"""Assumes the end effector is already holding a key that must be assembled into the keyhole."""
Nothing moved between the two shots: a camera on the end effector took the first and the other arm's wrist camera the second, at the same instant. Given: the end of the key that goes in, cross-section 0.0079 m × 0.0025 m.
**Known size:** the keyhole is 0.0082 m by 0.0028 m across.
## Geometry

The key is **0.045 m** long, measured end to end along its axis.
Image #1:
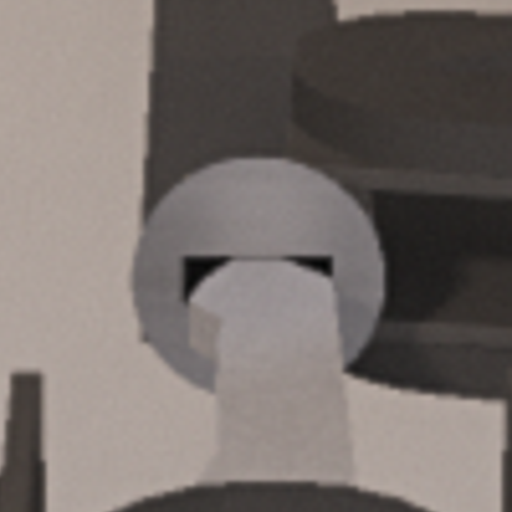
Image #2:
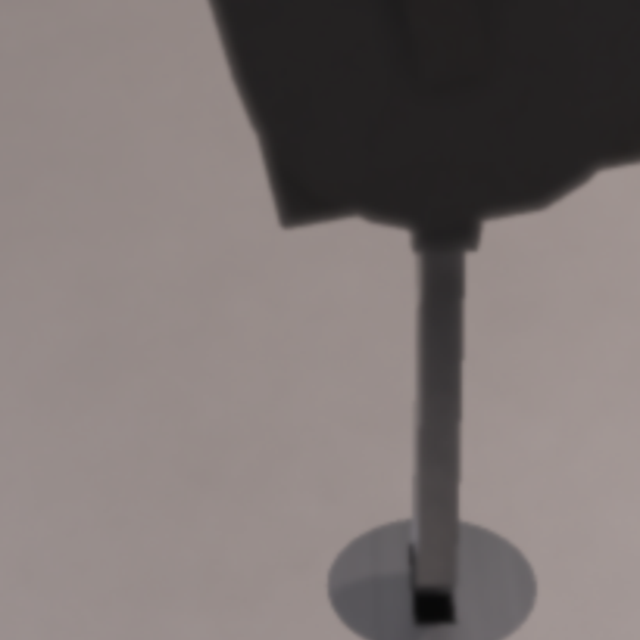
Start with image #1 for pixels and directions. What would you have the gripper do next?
It's lined up and straight, so guide it straight in.
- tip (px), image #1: (257, 279)
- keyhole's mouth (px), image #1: (257, 280)
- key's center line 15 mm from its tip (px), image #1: (263, 404)
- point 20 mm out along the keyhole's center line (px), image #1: (267, 452)
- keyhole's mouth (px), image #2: (431, 583)
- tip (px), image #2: (433, 581)
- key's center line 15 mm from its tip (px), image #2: (436, 390)
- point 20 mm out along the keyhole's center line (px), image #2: (436, 323)
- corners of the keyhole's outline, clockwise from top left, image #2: (408, 544), (449, 543), (457, 625), (413, 626)
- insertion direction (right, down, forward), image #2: [0.00, 0.92, 0.40]
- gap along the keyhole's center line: 0.2 mm
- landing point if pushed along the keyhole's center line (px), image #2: (433, 583)
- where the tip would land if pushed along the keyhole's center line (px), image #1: (257, 278)
